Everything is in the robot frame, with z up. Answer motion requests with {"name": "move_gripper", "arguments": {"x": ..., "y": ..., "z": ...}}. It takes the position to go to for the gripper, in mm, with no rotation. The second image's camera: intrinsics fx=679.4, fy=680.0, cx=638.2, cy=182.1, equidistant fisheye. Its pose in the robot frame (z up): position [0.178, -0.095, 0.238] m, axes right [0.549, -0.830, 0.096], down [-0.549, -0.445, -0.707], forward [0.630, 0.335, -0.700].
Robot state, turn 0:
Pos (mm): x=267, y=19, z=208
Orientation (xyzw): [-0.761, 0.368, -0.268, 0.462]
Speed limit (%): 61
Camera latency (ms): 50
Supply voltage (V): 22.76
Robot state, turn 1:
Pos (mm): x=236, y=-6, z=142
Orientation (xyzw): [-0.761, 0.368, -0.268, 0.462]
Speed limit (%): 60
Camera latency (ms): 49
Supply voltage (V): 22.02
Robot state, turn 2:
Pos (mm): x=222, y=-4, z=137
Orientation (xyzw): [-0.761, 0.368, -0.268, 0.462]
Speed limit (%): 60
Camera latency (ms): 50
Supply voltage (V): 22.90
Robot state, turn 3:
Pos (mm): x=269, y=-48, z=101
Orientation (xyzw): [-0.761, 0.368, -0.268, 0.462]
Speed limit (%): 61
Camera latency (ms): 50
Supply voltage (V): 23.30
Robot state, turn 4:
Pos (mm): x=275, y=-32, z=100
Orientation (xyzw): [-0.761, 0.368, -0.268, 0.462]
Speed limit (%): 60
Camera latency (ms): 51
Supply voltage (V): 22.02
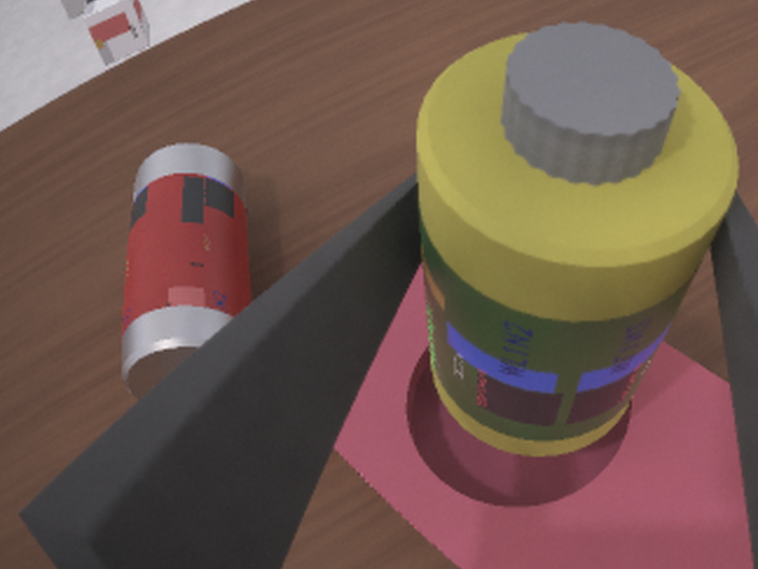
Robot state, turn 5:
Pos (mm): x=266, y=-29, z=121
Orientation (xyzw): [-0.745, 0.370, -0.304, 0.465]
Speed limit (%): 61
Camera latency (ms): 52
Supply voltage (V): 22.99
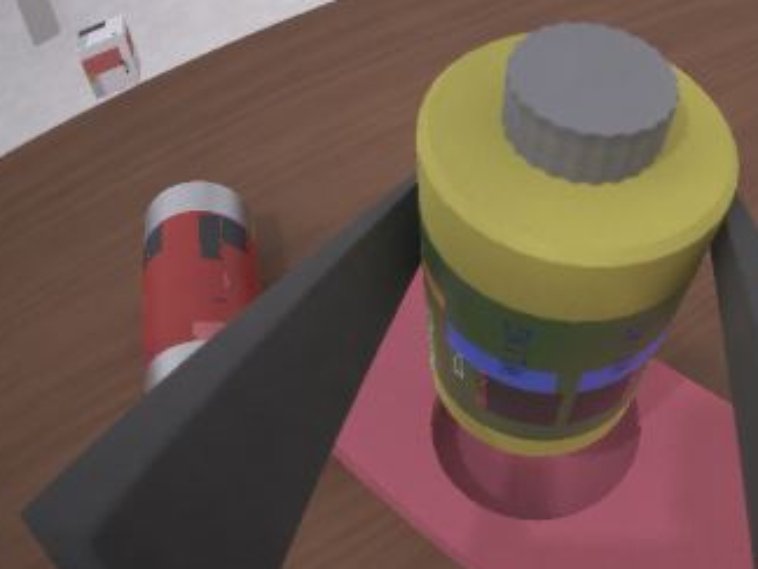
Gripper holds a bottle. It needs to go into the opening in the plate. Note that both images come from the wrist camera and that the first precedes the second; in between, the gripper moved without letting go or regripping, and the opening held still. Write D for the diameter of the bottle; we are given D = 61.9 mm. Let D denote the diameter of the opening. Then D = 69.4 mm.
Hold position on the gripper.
{"name": "move_gripper", "arguments": {"x": 266, "y": -29, "z": 121}}

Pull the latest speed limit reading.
61%

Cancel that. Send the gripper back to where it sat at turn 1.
{"name": "move_gripper", "arguments": {"x": 236, "y": -6, "z": 142}}
